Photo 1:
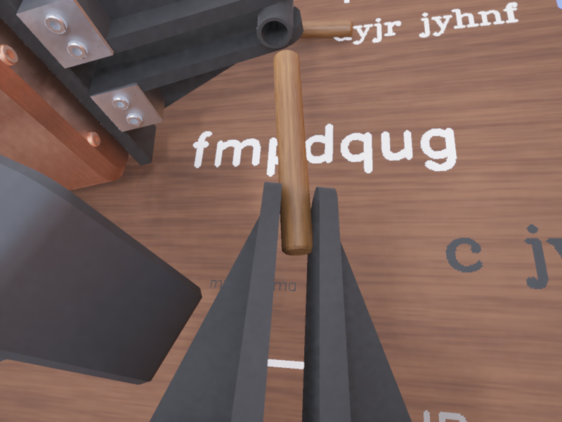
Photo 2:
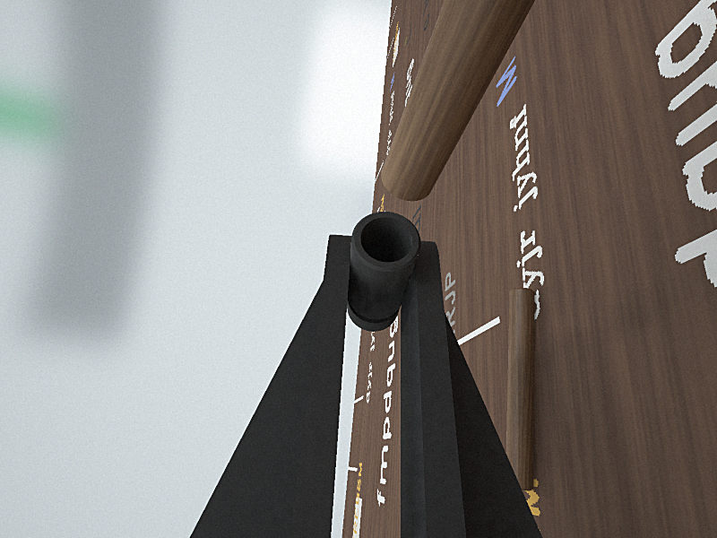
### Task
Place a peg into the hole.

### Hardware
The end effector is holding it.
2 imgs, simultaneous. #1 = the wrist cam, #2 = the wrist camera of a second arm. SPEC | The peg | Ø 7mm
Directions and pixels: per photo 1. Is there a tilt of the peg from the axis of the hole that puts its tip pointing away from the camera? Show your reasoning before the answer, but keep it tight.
If it were straight, the peg would be seen about 38° from end-on
It's seen about 46° from end-on
Its tail end leans 46 - 38 = 8° away from the camera, so its tip points toward the camera
So: No
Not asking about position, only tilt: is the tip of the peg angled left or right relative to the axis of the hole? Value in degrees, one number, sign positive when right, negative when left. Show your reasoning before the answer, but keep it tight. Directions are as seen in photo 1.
Tip at [286, 58]
50 mm back along its center line: [296, 234]
If it were straight, that would be at [280, 222]
The difference has a component of 17.8 px right
At about 4.72 px/mm, that's 17.8 / 4.72 = 3.8 mm
Its tail end leans asin(3.8 / 50) = 4° that way, so its tip points left
So: -4
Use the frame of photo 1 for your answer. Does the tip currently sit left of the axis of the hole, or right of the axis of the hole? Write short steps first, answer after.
Tip at [286, 58], hole at [274, 33]
Gap along the axis ≈ 9.5 mm
Pushed straight in, it lands at [286, 36]
Its miss has a component of 12.3 px right
Scale that way ≈ 3.52 px/mm
Offset = 12.3 / 3.52 = 3.5 mm
So: Right
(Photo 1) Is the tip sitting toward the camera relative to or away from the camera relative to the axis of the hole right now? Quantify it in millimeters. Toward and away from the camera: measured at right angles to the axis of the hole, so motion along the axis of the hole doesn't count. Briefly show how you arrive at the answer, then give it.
Photo 1: tip at [286, 58], hole at [274, 33]
Photo 2: tip at [405, 182], hole at [386, 239]
Let g be the gap along the axis, d the offset away from photo 1's camera, and s the offset to the right in photo 1
s ≈ 3.5 mm
In photo 1 it looks 5.8 mm out along the axis: 0.56 g + 0.82 d - 0.02 s = 5.8
In photo 2 it looks 1.0 mm across the axis (right is positive): 0.99 d + 0.12 s = 1.0
Solving: g = 9.6 mm, d = 0.6 mm
So: Away, 0.6 mm
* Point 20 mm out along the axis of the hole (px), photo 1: [271, 83]
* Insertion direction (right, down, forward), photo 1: [0.03, -0.87, 0.49]
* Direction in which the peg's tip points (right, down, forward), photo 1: [-0.04, -0.93, 0.36]
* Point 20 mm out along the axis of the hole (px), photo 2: [405, 144]
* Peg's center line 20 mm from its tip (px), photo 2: [467, 46]
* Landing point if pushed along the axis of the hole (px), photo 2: [396, 221]
